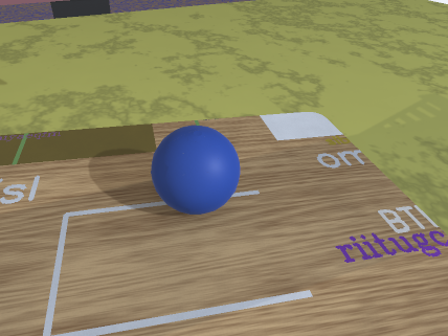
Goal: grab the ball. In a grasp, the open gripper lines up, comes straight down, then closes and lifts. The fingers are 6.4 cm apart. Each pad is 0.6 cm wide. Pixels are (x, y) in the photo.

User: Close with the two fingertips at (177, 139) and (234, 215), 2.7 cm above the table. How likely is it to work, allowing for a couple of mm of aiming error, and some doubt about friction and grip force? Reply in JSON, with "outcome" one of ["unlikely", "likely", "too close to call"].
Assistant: {"outcome": "likely"}
